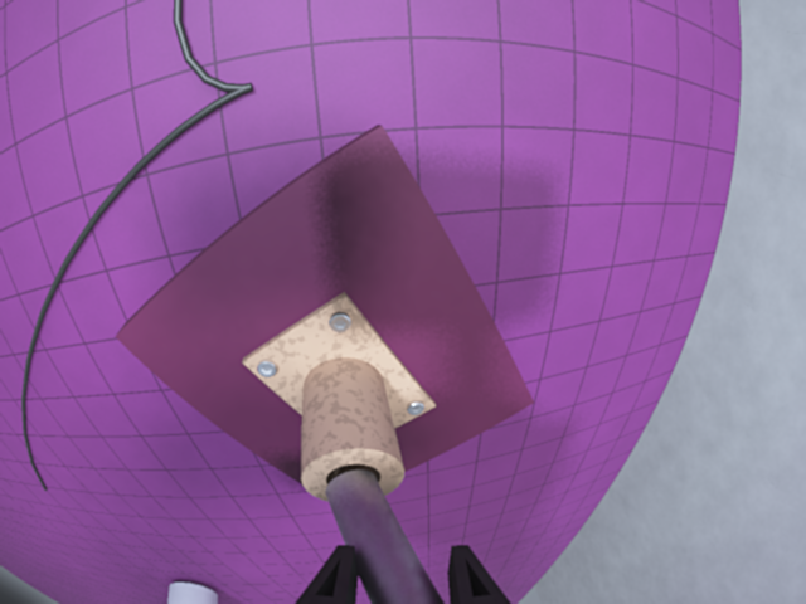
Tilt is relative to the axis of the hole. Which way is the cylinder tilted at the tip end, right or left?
Left
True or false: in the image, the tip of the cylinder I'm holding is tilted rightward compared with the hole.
False
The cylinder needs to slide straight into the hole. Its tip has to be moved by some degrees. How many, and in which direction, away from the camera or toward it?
3 degrees, toward the camera.
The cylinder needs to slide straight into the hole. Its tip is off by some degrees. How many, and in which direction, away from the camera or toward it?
3 degrees, away from the camera.
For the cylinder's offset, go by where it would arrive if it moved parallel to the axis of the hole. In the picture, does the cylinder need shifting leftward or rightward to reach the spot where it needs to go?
It needs shifting rightward.
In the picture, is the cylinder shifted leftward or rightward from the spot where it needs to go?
It's shifted leftward.
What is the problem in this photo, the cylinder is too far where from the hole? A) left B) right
A
